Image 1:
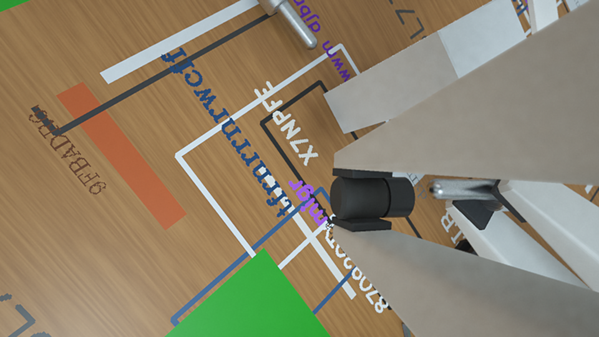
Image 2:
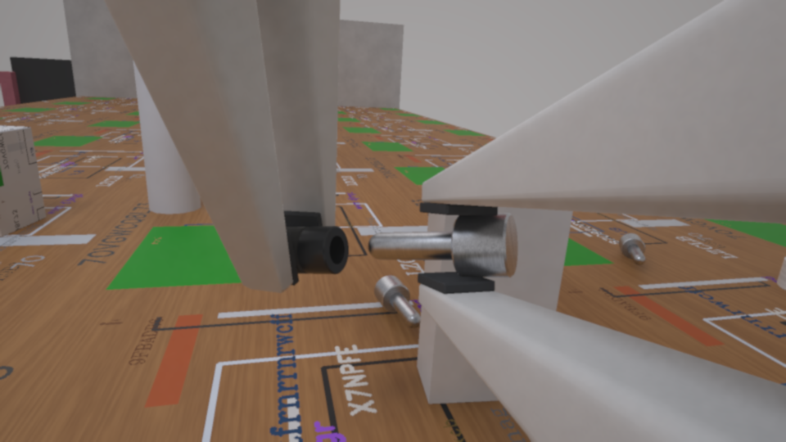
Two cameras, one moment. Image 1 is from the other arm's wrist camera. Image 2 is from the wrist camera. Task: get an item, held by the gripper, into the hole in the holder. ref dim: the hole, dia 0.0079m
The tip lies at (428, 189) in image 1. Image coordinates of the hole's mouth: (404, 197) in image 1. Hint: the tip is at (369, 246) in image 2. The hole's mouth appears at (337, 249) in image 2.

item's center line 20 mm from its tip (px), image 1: (478, 189)
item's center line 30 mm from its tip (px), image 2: (478, 245)
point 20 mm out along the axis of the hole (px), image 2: (404, 249)
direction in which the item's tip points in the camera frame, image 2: [-0.90, 0.03, 0.43]
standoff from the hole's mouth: 8.7 mm
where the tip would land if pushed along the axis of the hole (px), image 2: (341, 246)
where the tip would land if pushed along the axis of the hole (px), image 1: (404, 189)
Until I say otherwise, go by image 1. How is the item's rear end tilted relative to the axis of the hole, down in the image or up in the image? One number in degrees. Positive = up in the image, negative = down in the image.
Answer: 0
